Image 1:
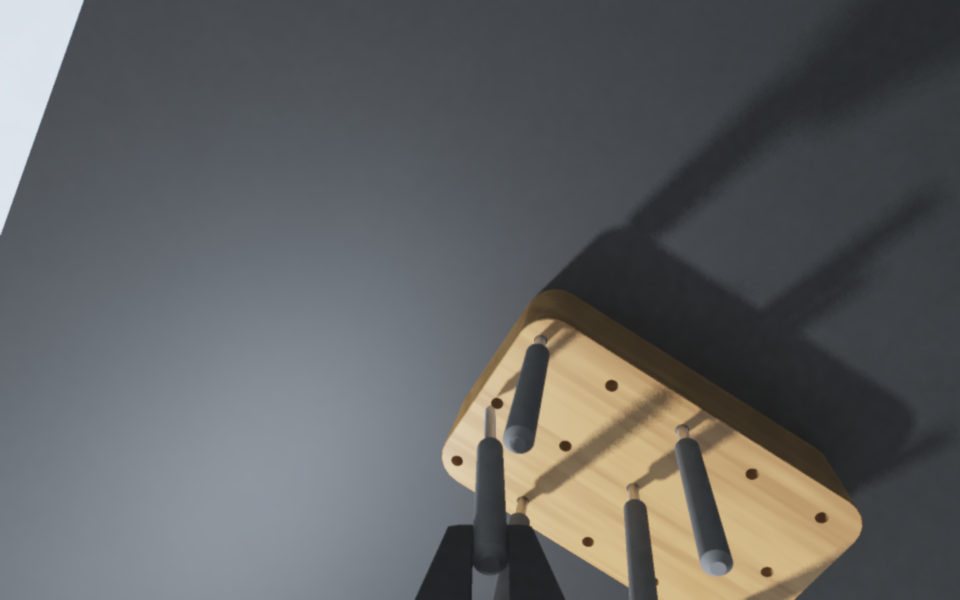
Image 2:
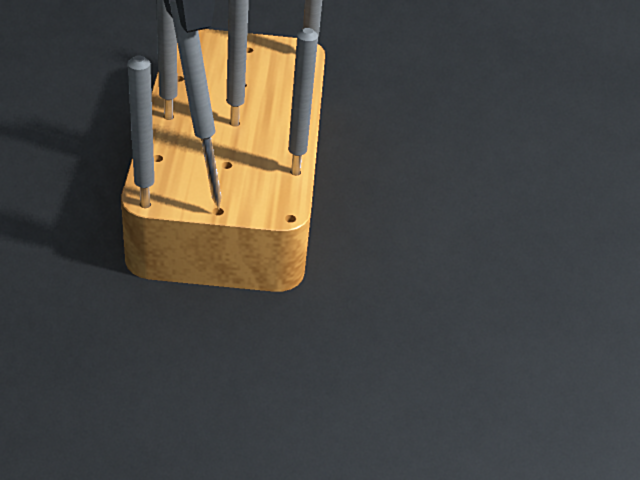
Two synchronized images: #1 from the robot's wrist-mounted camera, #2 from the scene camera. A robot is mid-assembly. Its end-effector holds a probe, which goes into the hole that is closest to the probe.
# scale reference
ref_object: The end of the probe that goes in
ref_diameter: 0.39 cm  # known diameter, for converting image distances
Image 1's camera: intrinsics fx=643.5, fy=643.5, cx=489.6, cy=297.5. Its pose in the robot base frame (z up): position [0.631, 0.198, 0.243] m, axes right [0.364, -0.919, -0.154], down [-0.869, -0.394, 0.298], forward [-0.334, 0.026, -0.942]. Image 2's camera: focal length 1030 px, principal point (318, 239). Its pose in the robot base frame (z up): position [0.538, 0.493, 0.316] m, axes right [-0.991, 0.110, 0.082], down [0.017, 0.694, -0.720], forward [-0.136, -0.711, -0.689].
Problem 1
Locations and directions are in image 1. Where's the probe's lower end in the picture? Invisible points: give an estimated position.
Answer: (490, 405)
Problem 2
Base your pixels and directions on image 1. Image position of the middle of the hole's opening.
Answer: (497, 403)
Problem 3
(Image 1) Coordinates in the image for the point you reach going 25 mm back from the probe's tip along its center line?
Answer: (490, 434)
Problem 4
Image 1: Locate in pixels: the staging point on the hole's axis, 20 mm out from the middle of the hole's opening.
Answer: (488, 430)
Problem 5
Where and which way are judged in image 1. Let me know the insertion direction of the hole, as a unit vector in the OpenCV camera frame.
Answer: [0.15, -0.30, 0.94]
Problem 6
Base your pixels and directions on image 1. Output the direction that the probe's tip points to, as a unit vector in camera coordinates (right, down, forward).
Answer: [0.00, -0.20, 0.98]
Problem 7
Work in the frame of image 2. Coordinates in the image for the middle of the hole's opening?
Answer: (218, 211)
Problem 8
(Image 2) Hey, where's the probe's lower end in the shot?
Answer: (218, 209)
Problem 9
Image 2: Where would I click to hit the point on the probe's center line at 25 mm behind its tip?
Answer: (209, 157)
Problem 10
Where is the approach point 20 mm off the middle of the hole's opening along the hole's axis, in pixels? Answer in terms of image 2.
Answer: (218, 173)
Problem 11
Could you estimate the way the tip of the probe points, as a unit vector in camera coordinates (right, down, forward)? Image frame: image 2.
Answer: [0.08, 0.78, 0.62]
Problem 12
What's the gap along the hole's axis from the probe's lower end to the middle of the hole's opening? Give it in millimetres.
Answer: 3.3 mm
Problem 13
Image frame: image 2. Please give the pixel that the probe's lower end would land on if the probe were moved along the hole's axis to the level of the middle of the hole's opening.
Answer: (218, 215)
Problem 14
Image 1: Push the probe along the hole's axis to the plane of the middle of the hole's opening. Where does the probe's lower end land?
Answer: (491, 401)
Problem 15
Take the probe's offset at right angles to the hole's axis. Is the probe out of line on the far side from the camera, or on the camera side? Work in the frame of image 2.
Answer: On the camera side, 2.1 mm.
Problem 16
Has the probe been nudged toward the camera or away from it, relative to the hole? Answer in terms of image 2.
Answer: Toward it
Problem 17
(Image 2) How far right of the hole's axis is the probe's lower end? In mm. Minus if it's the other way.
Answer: +0.3
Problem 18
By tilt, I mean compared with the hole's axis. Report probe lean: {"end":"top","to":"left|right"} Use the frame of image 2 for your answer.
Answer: {"end":"top","to":"left"}
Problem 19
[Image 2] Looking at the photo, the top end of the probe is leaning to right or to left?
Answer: left
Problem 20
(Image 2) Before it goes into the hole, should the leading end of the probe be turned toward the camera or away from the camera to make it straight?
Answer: away
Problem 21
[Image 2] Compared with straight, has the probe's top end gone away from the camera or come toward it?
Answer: Away
